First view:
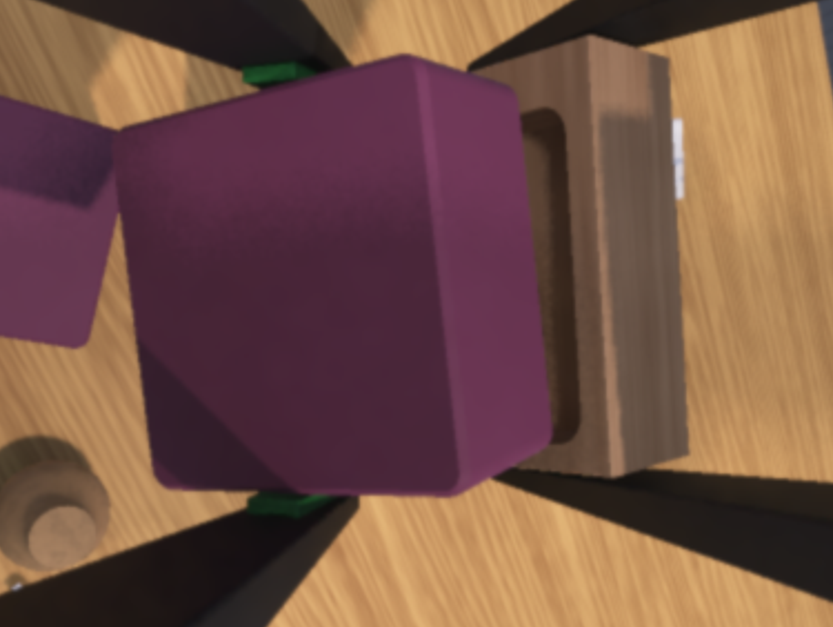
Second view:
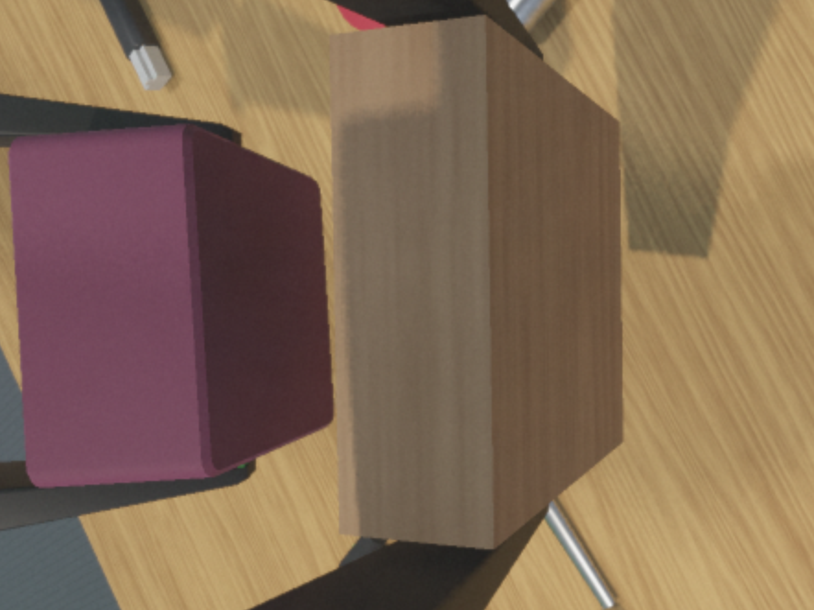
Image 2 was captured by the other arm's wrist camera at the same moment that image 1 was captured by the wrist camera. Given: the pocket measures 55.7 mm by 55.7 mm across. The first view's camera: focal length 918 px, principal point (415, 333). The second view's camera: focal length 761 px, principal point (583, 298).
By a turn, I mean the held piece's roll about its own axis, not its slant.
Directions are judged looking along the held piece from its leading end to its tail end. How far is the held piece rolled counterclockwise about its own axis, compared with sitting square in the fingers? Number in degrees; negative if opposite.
-5
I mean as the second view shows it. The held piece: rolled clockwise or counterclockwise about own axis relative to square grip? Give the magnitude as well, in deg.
Clockwise, 5°
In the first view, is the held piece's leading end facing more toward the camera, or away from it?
Away
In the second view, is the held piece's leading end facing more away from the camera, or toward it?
Toward
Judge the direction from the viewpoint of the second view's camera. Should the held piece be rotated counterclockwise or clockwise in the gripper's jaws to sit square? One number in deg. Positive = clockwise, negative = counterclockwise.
-5
